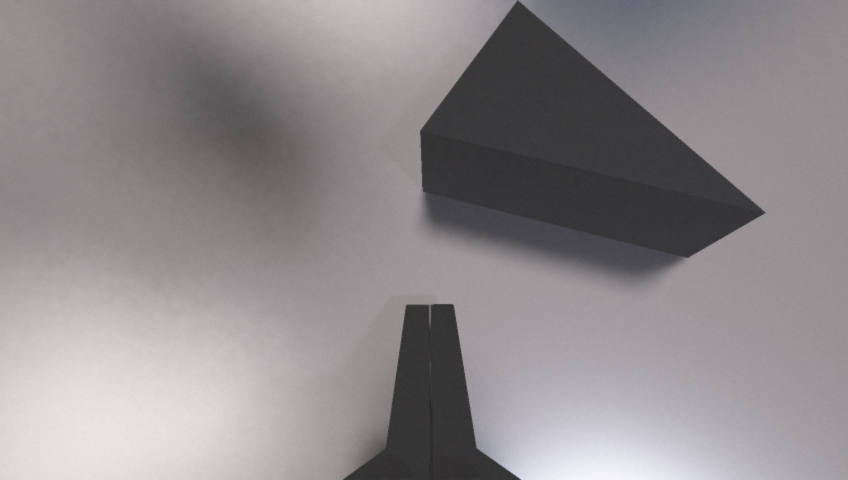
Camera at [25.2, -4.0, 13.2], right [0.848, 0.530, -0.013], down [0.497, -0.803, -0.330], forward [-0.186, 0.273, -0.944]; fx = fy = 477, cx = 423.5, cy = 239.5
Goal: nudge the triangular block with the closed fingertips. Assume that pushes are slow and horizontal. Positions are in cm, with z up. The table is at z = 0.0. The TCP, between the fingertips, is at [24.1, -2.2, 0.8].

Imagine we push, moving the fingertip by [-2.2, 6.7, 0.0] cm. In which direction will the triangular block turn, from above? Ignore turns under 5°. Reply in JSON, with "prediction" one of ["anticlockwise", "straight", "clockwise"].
{"prediction": "clockwise"}

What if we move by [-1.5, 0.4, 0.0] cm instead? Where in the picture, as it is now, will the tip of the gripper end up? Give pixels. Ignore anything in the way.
[390, 276]
